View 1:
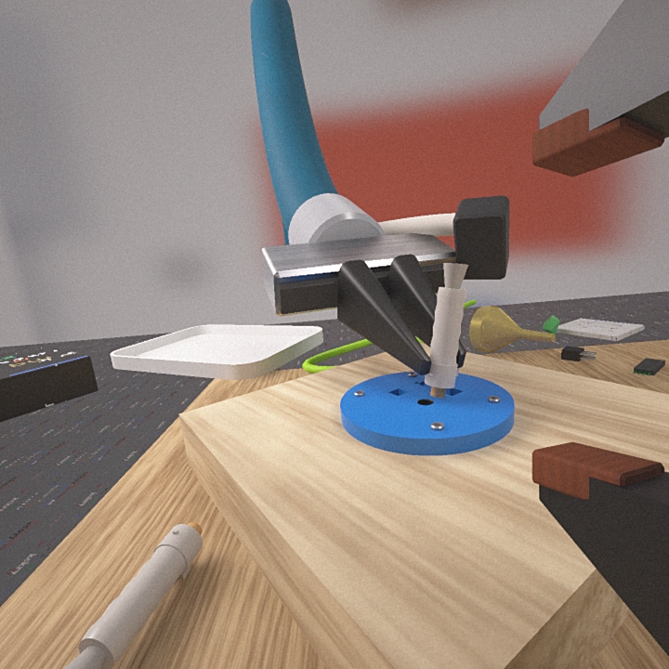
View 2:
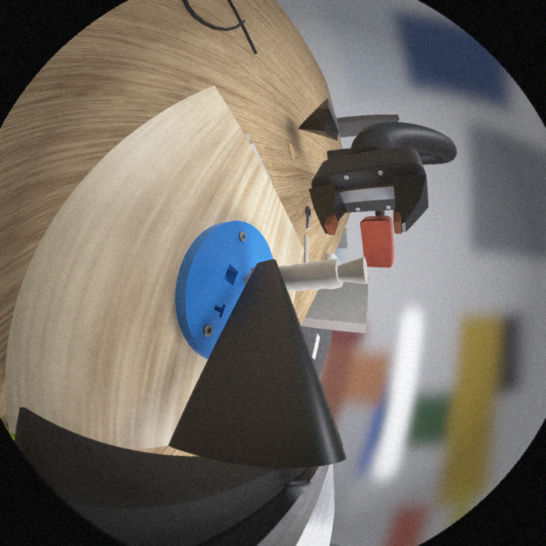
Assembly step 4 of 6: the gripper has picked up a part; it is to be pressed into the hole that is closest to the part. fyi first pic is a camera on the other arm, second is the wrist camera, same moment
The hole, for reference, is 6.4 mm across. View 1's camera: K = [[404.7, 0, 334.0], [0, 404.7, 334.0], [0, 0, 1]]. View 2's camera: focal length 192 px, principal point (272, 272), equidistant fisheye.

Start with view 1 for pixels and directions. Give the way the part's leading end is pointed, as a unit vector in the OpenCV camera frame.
[-0.09, 0.98, 0.16]
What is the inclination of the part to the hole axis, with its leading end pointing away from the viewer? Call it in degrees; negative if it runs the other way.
-6
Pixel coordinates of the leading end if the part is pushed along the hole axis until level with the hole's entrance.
(437, 400)
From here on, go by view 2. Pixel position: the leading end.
(248, 281)
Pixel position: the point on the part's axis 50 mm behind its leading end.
(350, 272)
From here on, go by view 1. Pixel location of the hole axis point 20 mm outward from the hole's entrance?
(423, 357)
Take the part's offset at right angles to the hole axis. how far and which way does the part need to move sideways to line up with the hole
5.2 mm left
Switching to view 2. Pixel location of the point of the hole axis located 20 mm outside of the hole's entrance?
(284, 293)
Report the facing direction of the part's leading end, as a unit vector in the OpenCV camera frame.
[-0.81, 0.09, 0.58]
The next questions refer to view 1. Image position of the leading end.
(437, 395)
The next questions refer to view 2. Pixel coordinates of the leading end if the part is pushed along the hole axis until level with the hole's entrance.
(245, 281)
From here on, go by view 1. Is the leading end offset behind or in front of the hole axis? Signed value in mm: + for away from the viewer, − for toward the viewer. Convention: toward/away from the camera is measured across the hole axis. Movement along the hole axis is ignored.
2.2
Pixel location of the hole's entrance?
(425, 402)
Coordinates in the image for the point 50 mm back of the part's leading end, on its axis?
(453, 278)
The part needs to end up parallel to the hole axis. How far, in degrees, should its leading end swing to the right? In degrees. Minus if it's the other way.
9
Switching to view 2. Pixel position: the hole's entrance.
(248, 289)
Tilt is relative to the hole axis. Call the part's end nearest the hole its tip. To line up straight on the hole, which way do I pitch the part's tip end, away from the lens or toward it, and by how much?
Toward the lens, 9°
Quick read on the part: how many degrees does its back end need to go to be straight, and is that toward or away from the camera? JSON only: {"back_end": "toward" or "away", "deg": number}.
{"back_end": "away", "deg": 9}
